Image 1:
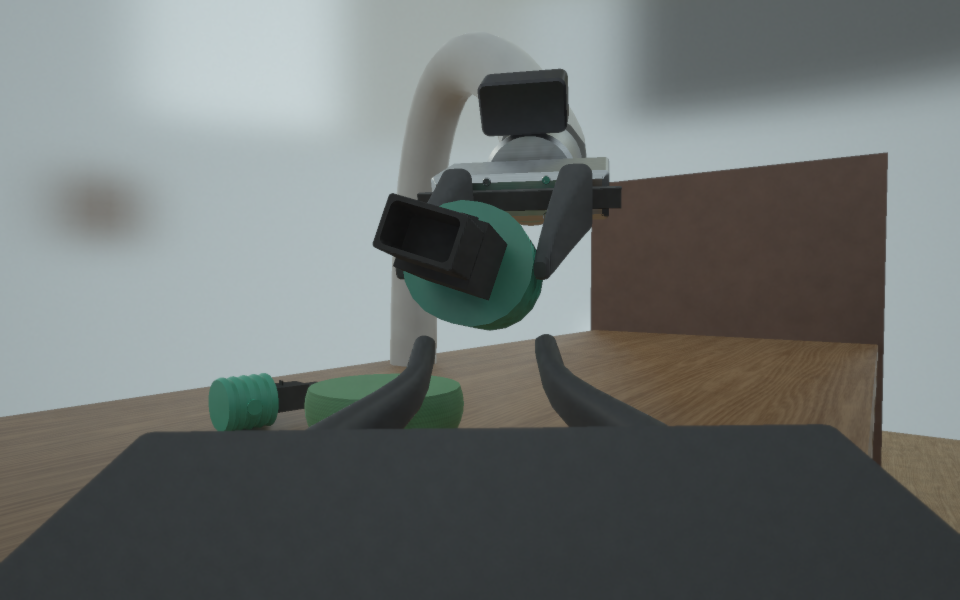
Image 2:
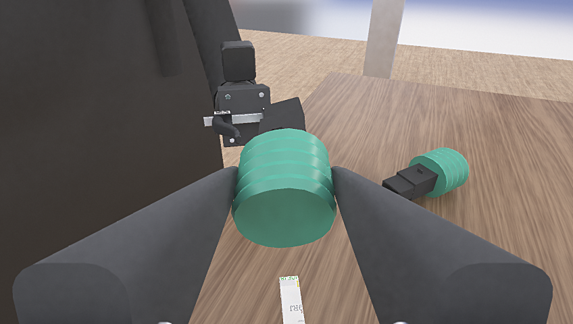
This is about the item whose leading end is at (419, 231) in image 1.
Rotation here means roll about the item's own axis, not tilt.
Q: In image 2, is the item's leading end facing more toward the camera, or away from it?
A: Away
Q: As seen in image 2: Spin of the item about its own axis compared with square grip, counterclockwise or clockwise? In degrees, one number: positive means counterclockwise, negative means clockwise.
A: 17
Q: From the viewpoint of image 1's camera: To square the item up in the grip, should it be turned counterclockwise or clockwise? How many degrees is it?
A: Counterclockwise, 17°
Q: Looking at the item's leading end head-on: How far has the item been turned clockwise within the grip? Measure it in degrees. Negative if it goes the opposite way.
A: 17
